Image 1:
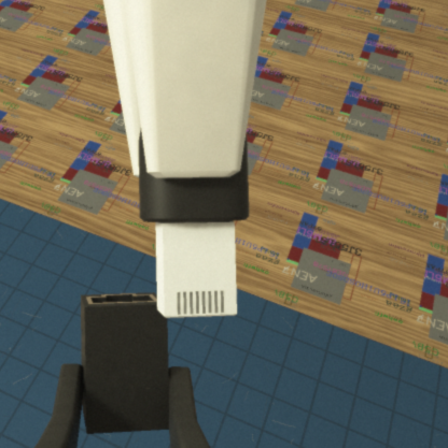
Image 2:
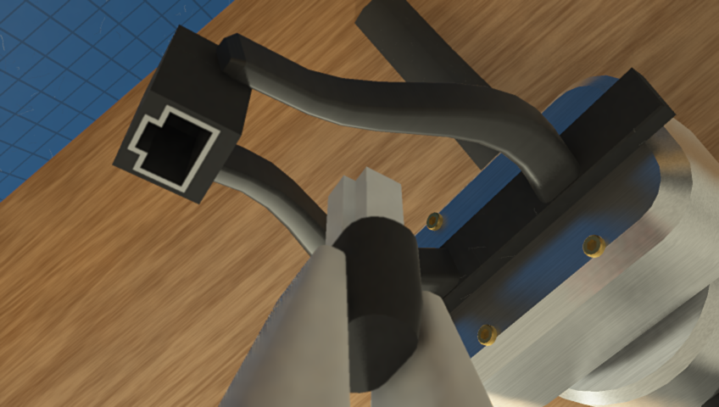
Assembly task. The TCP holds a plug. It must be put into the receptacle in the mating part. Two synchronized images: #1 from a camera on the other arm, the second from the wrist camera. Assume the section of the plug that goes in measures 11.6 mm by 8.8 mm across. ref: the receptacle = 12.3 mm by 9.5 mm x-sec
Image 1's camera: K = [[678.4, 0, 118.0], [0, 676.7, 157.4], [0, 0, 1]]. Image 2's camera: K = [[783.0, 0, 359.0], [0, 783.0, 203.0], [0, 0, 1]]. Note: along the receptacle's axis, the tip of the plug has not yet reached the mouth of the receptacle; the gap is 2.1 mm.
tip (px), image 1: (196, 313)
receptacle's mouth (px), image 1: (121, 299)
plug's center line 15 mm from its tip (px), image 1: (194, 220)
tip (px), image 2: (364, 199)
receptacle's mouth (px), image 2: (175, 150)
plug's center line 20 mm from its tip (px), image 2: (365, 282)
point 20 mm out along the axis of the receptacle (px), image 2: (149, 228)
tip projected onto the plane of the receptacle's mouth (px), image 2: (364, 191)
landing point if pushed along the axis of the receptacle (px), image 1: (196, 326)

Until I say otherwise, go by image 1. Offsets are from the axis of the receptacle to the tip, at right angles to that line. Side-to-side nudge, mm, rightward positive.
-13.4 mm

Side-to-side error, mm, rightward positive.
13.4 mm

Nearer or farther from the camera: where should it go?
farther
